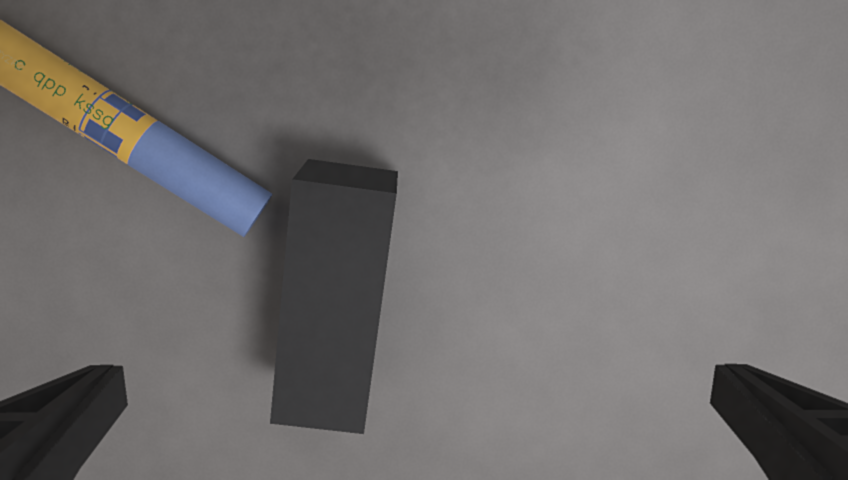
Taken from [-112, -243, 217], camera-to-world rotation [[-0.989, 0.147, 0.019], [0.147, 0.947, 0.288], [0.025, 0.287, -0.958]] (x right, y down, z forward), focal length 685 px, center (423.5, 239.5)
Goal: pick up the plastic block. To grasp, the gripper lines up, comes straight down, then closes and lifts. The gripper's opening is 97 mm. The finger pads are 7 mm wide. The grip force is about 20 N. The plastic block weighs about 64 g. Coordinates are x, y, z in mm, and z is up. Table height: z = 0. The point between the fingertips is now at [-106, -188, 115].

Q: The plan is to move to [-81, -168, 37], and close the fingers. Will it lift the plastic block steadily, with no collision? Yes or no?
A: No

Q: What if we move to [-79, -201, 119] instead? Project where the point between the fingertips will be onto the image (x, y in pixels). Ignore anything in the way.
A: [238, 343]

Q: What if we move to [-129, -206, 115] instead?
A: [546, 262]
